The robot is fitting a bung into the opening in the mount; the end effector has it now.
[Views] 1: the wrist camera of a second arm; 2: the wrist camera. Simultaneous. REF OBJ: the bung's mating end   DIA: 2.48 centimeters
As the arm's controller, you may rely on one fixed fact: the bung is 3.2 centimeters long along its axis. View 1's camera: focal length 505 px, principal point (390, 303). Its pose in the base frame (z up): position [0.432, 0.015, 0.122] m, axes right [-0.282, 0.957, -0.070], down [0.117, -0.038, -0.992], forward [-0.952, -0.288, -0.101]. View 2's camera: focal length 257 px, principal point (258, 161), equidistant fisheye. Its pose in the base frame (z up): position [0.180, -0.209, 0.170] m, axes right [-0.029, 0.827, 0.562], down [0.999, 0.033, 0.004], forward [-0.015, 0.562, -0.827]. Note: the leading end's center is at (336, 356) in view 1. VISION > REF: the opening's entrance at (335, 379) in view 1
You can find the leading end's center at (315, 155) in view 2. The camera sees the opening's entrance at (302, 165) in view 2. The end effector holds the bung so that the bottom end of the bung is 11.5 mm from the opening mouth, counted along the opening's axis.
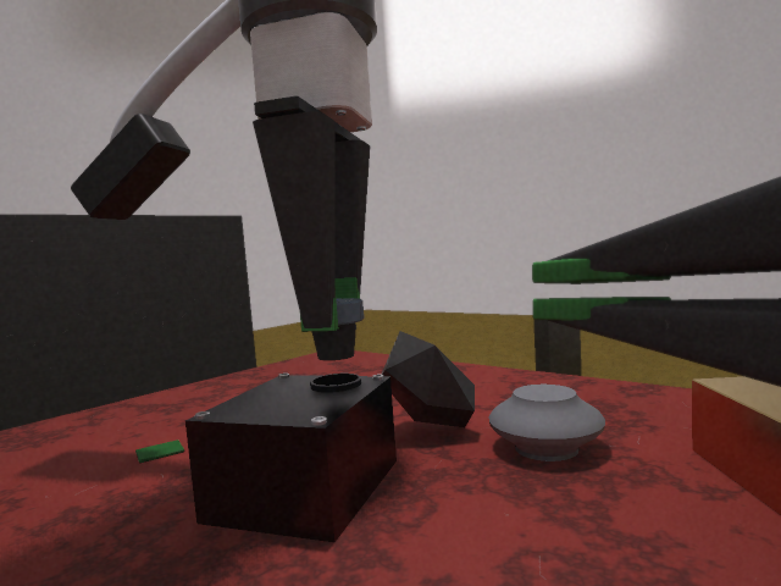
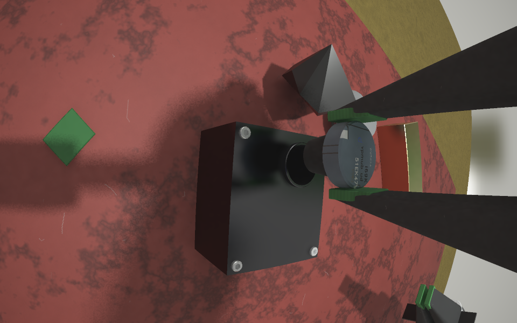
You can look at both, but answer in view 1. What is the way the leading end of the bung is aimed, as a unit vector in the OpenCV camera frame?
[0.07, 0.99, 0.09]

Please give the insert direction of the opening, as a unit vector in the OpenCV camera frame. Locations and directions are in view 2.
[-0.56, 0.00, 0.83]

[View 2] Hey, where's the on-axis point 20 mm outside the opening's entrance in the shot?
(327, 165)

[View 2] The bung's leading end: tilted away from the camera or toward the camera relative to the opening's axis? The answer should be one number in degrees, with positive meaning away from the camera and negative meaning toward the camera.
0

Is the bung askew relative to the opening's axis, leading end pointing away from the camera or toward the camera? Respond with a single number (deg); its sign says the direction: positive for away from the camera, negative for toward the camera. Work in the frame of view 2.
0

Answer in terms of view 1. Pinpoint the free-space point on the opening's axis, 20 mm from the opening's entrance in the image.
(332, 343)

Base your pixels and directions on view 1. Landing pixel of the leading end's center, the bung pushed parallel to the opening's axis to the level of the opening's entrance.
(337, 376)

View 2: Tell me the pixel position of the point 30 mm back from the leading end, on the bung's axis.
(357, 154)

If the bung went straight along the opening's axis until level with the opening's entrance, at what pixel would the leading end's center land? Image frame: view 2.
(301, 156)

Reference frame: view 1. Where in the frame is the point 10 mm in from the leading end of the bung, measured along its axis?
(334, 339)

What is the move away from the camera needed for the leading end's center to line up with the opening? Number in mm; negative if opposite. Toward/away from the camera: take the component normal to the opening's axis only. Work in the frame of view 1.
-5.4
